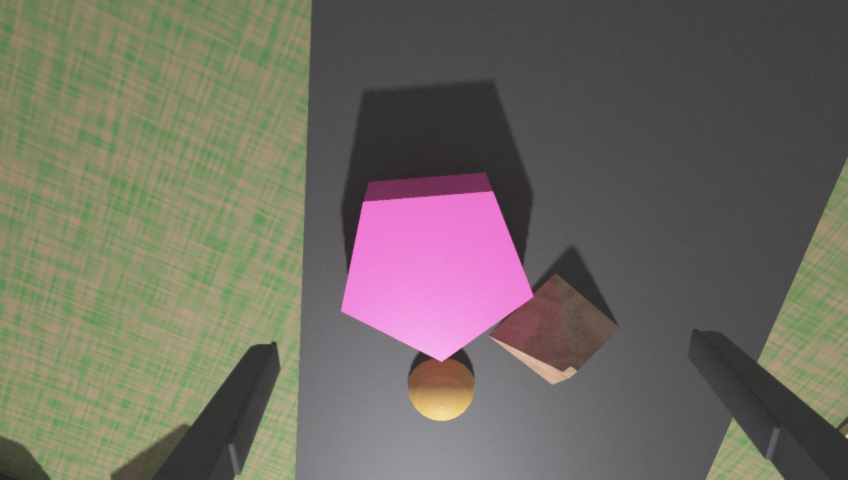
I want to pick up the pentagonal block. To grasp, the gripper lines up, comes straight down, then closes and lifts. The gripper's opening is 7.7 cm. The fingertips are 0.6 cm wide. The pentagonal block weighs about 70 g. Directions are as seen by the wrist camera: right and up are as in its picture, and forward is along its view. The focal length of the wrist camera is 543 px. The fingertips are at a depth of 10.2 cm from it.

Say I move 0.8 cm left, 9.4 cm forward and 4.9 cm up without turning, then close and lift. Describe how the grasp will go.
The fingers miss it, and close on air.

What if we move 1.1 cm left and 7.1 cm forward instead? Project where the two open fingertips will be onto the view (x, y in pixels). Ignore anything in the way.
(305, 307) and (546, 300)

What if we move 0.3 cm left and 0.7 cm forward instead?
(275, 347) and (660, 336)

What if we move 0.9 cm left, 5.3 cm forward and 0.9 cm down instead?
(297, 346) and (568, 338)

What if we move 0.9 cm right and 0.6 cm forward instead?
(330, 349) and (720, 337)
